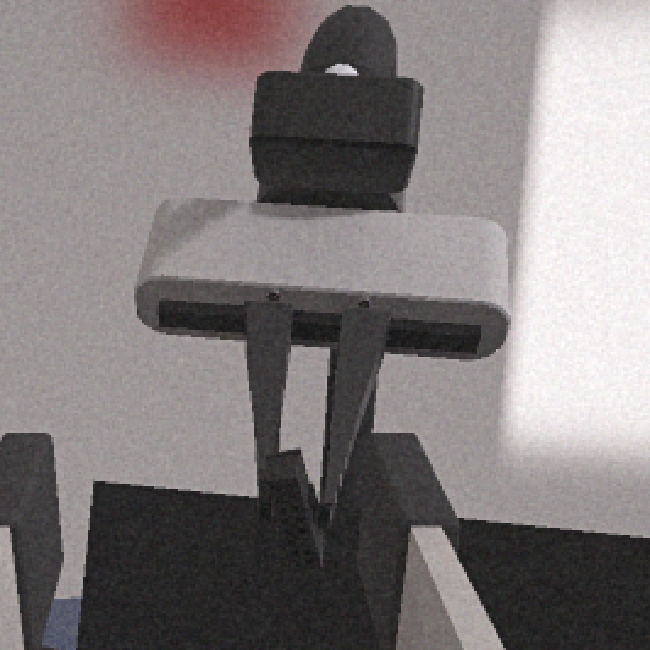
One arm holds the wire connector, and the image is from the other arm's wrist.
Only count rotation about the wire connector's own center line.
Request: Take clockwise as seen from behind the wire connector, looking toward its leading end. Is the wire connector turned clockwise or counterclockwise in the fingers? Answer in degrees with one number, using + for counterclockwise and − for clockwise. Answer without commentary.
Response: -18.1
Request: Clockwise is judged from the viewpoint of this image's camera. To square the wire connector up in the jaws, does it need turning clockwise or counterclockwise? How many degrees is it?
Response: clockwise, 18.1°
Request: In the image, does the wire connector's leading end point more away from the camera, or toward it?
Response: toward
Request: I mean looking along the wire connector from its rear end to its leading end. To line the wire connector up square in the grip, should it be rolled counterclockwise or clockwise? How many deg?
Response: counterclockwise, 18.1°
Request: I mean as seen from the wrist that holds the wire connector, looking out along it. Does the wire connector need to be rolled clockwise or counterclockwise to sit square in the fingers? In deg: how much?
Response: counterclockwise, 18.1°
